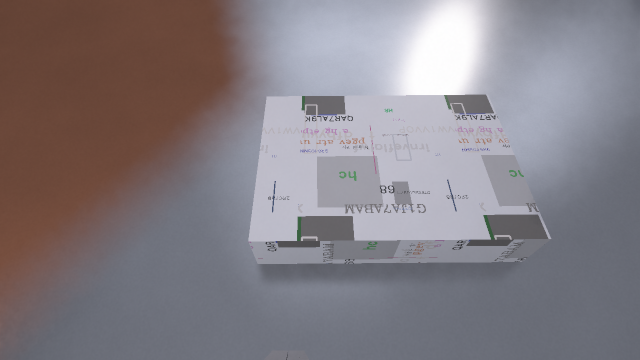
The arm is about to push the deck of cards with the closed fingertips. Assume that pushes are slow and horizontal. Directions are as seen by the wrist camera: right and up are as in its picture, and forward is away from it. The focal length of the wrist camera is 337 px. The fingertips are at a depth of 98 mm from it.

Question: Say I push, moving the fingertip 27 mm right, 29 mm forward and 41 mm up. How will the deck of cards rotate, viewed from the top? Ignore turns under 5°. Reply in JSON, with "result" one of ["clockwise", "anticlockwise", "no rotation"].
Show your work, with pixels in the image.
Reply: The push goes from (288, 357) to (368, 207).
In the image, it goes mostly up.
The center of mass is at (383, 171). Projected to the push's height, it's at (381, 179).
The push's line passes through the center of mass.
Pushing up, through the center of mass, slides it with almost no turn.
Answer: {"result": "no rotation"}
